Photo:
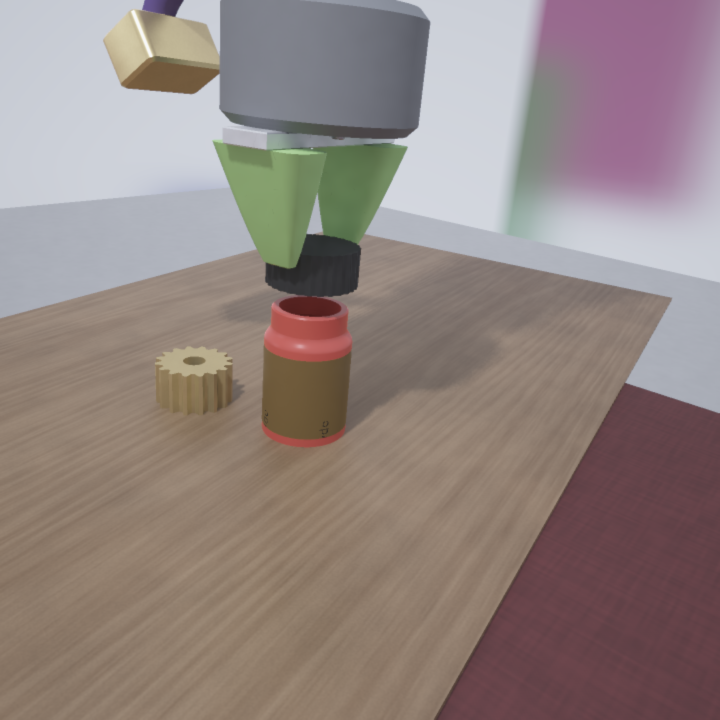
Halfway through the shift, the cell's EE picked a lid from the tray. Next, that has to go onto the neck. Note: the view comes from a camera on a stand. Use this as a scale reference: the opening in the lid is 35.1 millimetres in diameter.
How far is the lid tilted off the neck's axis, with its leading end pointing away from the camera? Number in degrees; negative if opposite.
0

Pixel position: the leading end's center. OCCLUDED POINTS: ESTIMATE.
(311, 282)

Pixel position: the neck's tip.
(310, 306)

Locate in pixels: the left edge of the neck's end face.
(273, 304)

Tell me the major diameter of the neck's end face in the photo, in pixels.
74 px

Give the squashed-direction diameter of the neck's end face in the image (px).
24 px

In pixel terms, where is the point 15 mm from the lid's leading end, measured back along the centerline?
(313, 248)

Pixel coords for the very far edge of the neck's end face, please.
(310, 295)

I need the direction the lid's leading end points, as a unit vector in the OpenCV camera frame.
[-0.09, 0.92, 0.38]

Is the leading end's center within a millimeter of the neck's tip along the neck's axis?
no

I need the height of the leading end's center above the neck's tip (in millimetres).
11 mm

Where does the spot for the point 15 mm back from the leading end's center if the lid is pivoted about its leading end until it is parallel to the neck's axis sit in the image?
(313, 249)

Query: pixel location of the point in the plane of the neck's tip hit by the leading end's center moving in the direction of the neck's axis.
(310, 306)

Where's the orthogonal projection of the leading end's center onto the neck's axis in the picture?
(311, 282)

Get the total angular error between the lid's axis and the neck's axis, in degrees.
1 degree

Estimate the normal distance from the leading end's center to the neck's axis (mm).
0 mm
